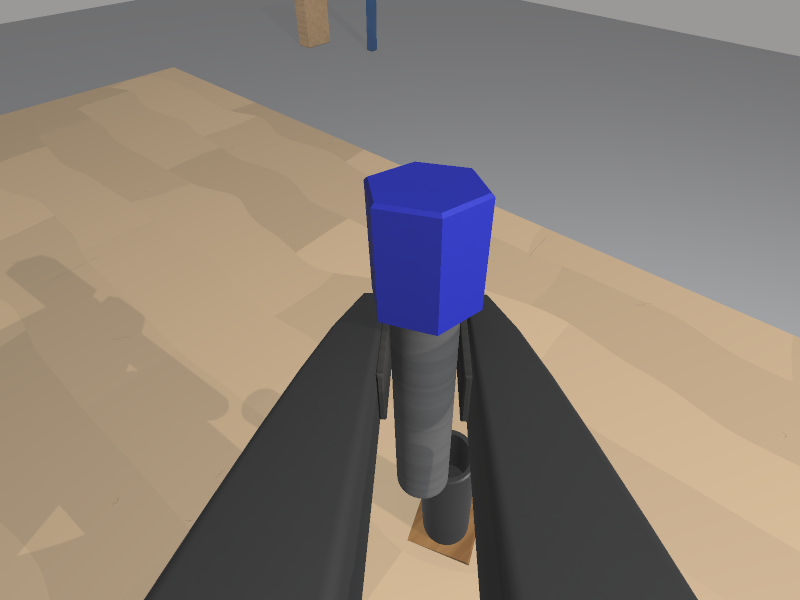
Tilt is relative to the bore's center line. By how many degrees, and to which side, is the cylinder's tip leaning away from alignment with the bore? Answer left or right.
2 degrees, left

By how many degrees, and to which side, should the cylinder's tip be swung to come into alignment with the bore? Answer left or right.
2 degrees, right

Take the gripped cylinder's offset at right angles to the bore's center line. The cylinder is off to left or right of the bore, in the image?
Left

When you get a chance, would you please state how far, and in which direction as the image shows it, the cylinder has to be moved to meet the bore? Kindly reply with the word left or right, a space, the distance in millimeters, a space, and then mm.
right 6.0 mm

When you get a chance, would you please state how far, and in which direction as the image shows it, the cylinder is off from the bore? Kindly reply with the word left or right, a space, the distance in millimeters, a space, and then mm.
left 6.0 mm

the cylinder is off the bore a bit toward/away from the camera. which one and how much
toward, 8.4 mm

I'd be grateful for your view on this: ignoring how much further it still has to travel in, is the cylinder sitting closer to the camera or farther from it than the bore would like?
closer

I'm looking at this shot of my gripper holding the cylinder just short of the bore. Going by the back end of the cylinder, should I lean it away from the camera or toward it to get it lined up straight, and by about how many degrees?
Toward the camera, 7°
